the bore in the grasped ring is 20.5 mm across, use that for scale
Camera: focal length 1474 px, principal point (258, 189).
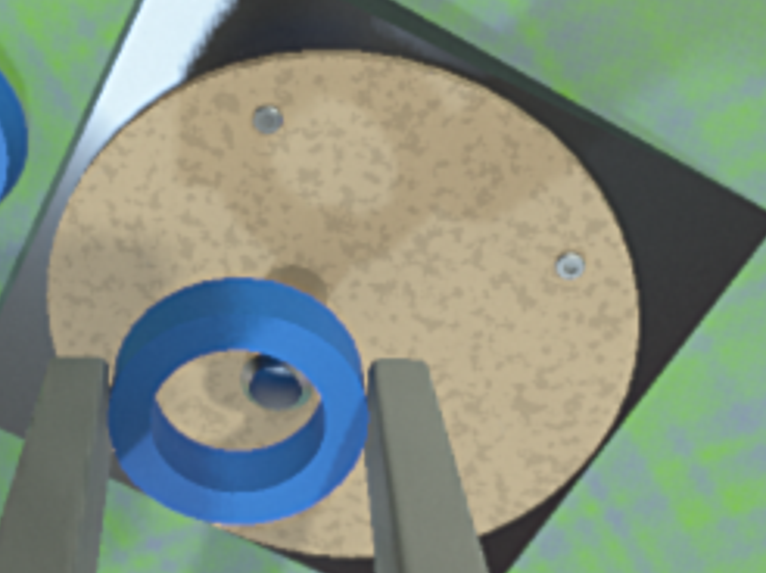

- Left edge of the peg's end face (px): (249, 383)
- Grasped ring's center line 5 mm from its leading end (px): (238, 407)
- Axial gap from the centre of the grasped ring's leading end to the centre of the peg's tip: 8.1 mm

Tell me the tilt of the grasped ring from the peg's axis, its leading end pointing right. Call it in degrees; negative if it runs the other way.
-7.5

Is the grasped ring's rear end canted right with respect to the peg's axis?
Yes
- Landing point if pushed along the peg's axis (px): (247, 345)
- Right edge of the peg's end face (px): (301, 394)

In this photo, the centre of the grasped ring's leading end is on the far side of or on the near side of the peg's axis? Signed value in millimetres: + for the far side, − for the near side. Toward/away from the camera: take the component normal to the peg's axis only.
-5.7
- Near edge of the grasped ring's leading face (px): (260, 277)
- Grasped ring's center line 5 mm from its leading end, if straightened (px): (232, 407)
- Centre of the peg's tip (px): (275, 388)
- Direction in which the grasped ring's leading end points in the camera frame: [-0.01, -0.47, 0.88]
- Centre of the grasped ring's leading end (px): (238, 382)
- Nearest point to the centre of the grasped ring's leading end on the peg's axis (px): (267, 427)
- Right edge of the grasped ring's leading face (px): (360, 400)
